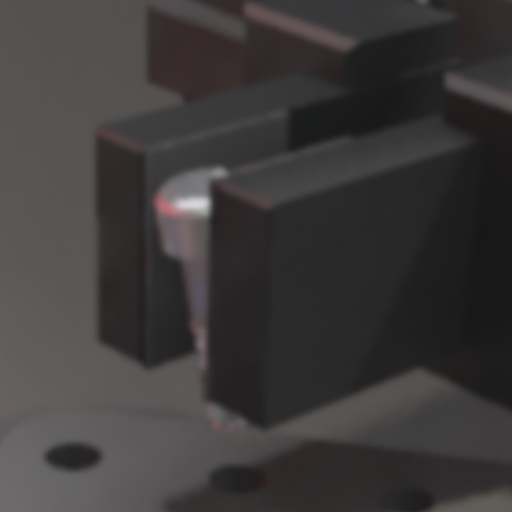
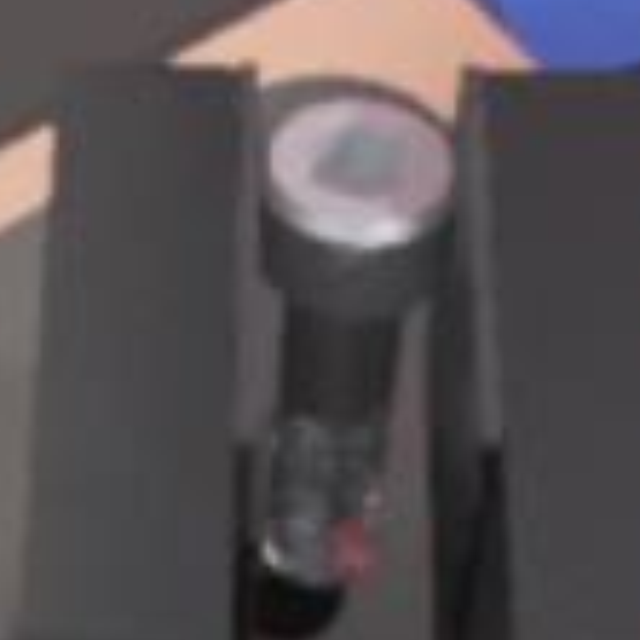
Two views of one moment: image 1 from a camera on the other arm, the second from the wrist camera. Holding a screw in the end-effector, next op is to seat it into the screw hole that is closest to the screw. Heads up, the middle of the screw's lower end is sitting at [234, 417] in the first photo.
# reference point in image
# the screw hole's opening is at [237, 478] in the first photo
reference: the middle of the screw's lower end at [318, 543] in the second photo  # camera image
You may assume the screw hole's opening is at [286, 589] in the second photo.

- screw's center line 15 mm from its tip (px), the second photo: [340, 348]
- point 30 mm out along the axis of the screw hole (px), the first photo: [247, 218]

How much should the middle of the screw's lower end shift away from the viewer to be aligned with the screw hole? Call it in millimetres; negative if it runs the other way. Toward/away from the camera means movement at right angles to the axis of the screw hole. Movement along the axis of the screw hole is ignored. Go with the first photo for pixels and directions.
-1.6
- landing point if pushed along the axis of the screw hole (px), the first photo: [232, 470]
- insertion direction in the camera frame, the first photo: [-0.04, 0.80, 0.59]
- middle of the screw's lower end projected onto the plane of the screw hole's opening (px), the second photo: [314, 600]
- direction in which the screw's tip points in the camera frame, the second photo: [-0.05, 0.69, 0.72]
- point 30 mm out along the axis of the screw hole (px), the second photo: [300, 281]

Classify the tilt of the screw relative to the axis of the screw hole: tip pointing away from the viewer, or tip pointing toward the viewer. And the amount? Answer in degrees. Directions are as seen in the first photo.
5.7° away

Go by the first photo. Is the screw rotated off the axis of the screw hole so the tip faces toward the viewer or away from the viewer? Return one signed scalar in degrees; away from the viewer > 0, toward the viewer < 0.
5.7

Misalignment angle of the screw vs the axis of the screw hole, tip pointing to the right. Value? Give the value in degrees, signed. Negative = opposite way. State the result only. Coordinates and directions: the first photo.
9.0
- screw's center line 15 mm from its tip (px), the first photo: [216, 296]

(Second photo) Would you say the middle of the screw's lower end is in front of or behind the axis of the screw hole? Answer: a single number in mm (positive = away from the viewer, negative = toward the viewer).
-0.6
